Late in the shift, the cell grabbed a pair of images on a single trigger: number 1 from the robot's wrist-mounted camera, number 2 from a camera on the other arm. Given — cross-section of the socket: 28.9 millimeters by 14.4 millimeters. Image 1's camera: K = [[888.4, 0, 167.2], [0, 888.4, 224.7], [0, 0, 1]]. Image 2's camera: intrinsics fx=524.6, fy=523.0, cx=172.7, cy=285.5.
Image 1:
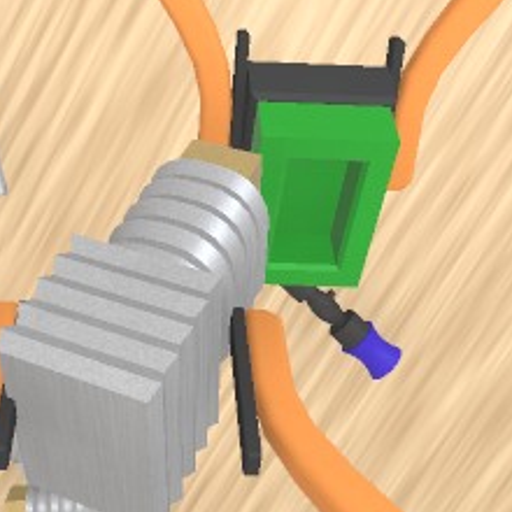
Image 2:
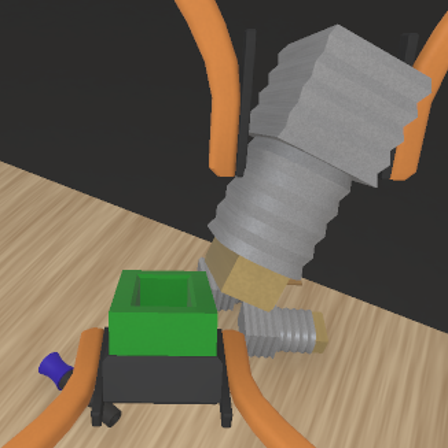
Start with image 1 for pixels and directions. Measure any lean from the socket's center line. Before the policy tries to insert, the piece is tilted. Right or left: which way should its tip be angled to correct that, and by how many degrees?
Left, 23.3 degrees
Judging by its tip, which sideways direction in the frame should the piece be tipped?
Left
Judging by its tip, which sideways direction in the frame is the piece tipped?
Right
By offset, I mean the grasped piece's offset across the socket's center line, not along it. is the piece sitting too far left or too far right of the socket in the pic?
too far left
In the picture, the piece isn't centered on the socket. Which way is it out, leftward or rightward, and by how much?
Leftward, 16.5 mm
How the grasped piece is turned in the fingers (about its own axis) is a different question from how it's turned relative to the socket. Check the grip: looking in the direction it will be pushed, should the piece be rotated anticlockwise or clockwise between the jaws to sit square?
It should be rotated clockwise between the jaws.
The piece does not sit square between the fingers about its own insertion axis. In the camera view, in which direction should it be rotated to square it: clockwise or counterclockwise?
Clockwise
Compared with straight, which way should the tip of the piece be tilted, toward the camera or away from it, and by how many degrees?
Toward the camera, 6.0°
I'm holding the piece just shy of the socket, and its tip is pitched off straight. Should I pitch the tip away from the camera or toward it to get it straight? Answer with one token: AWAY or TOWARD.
TOWARD
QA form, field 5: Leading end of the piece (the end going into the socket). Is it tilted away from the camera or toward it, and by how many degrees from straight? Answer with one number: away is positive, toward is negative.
6.0°
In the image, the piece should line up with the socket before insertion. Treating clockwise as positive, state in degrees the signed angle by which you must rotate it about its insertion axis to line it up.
+4.8°
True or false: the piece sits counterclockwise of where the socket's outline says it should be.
True.
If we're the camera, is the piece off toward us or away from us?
toward us
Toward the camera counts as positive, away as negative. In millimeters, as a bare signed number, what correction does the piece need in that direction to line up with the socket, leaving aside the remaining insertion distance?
-10.3
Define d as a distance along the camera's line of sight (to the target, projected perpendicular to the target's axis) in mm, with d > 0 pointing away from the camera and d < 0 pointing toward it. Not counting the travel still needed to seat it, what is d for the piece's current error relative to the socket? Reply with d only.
-10.3
